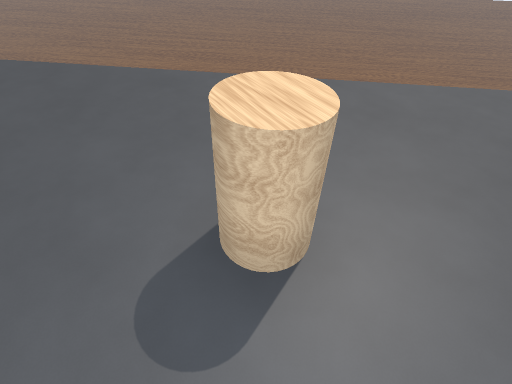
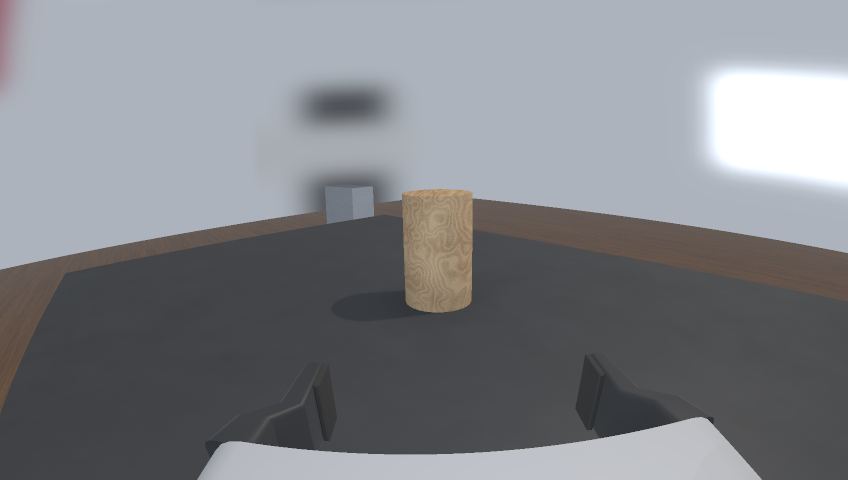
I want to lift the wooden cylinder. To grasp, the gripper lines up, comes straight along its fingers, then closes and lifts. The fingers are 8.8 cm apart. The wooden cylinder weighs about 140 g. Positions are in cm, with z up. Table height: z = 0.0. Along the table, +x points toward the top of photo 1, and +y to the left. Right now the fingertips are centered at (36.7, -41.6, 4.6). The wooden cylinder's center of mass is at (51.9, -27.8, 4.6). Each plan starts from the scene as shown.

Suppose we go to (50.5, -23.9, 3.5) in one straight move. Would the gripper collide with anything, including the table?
Yes

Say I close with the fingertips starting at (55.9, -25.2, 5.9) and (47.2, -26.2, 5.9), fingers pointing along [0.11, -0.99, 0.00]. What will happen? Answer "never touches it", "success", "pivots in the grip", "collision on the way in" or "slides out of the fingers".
slides out of the fingers

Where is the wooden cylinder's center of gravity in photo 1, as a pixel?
(268, 177)
